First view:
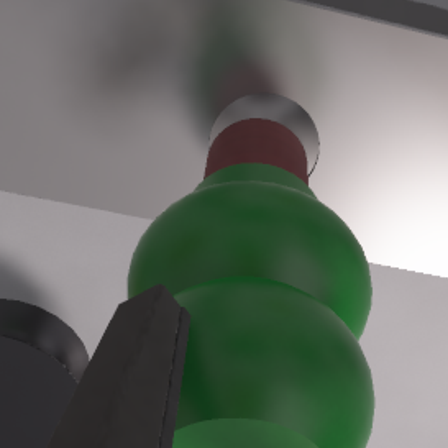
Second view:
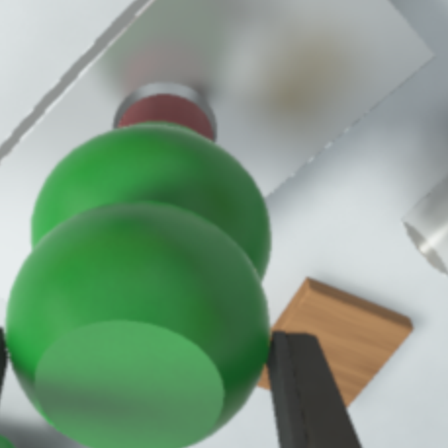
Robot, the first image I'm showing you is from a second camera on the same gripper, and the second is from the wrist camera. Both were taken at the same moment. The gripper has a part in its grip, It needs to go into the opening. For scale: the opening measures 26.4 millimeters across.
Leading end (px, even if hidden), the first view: (257, 164)
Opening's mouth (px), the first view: (264, 148)
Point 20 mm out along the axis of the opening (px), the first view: (263, 188)
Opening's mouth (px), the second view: (164, 131)
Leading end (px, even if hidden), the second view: (165, 136)
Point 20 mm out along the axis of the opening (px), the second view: (163, 167)
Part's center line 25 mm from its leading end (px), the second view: (158, 182)
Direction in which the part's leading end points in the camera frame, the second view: [0.07, -0.57, 0.82]
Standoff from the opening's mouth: 7 mm
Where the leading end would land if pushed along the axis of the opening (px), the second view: (165, 125)
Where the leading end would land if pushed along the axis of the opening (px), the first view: (257, 151)
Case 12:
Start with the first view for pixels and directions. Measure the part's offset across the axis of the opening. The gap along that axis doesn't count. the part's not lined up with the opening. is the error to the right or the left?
to the left
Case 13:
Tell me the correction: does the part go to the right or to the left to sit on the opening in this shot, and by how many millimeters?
To the right, 2 millimeters
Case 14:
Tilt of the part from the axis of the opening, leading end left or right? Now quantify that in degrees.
Right, 1 deg
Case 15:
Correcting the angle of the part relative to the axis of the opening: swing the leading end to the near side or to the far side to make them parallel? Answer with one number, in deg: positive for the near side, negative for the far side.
-3
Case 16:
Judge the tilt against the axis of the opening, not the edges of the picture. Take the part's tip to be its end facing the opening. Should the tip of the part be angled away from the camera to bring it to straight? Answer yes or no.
yes
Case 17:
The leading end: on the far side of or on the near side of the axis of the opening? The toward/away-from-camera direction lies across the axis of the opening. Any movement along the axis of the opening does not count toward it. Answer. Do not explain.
Far side
